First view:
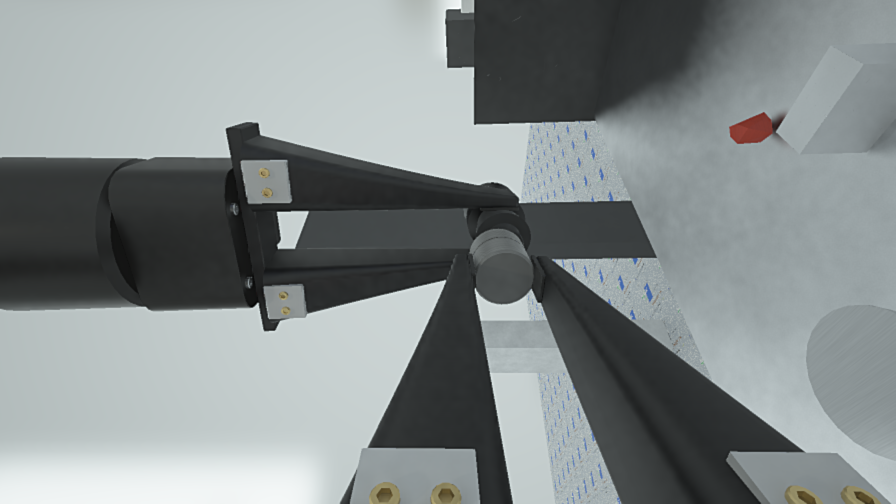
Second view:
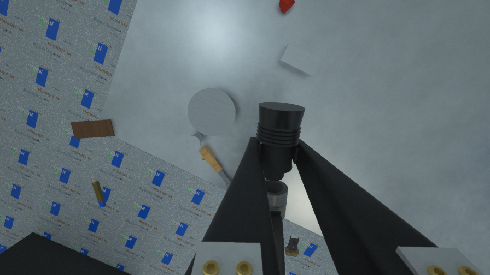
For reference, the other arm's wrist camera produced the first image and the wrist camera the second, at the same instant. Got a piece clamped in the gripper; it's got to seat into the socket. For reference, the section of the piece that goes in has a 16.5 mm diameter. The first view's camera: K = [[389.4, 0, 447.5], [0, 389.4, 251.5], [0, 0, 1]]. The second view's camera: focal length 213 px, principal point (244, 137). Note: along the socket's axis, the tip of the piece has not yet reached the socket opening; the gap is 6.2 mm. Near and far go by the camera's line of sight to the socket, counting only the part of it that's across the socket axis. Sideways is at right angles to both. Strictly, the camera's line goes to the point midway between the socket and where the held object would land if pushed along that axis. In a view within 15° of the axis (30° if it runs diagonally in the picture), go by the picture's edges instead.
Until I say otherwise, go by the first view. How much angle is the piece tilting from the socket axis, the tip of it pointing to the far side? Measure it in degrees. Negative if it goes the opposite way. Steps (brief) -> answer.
Tip at (506, 247)
30 mm back along its center line: (496, 222)
If it were straight, that would be at (497, 225)
The difference has a component of 2.3 px to the near side
At about 1.78 px/mm, that's 2.3 / 1.78 = 1.3 mm
Its rear end leans asin(1.3 / 30) = 2° that way, so its tip points to the far side
So: +2
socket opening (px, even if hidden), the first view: (496, 253)
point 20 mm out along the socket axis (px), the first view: (491, 237)
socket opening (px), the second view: (271, 186)
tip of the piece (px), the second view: (272, 175)
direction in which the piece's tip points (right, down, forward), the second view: [-0.07, 0.94, 0.33]
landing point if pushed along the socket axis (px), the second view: (271, 182)
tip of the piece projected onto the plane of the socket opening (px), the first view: (508, 252)
